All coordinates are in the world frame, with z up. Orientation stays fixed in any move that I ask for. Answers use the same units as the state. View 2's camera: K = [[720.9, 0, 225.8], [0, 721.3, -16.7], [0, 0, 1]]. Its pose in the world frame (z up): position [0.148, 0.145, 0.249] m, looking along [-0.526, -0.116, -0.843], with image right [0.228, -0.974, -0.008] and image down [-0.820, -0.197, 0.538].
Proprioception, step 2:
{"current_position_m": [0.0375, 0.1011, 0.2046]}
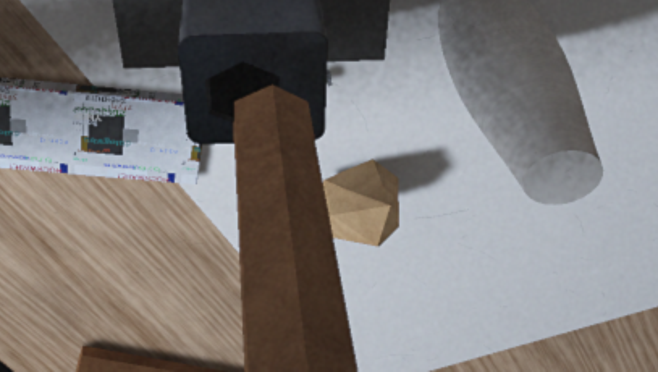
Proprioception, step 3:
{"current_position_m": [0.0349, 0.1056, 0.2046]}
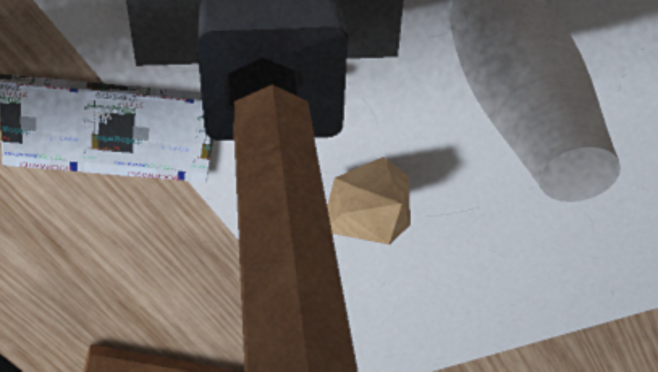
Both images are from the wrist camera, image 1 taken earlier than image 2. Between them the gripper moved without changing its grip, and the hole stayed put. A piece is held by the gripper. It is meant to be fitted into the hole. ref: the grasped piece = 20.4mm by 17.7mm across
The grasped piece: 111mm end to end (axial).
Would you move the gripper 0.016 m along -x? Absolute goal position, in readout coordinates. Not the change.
[0.0189, 0.1056, 0.2046]

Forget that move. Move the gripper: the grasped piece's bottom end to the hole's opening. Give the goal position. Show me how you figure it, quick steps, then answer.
Now at [0.0349, 0.1056, 0.2046]
Move by [-0.0048, -0.0001, -0.0152]
x: 0.0349 - 0.0048 = 0.0301
y: 0.1056 - 0.0001 = 0.1055
z: 0.2046 - 0.0152 = 0.1894
Answer: [0.0301, 0.1055, 0.1894]
